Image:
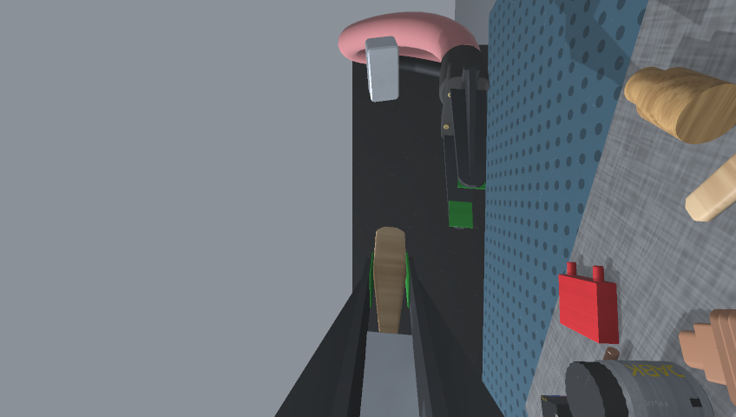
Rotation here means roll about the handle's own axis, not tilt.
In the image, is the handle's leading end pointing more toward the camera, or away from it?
away
